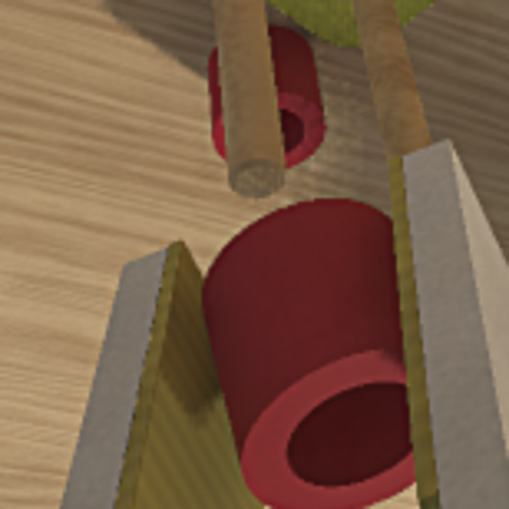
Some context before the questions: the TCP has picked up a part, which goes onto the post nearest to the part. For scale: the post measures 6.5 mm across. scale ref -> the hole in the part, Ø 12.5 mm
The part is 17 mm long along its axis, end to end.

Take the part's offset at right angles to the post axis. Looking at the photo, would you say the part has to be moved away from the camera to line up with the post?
Yes
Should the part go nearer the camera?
No
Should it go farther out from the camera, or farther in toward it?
Farther out from the camera, 8 mm.
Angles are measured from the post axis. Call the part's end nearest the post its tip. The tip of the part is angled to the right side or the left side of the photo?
It is angled to the left side.
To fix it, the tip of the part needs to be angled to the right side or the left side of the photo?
It needs to be angled to the right side.
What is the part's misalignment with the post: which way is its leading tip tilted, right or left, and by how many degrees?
Left, 9 degrees
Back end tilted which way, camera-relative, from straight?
Toward the camera.
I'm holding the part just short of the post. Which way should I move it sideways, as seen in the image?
Left.
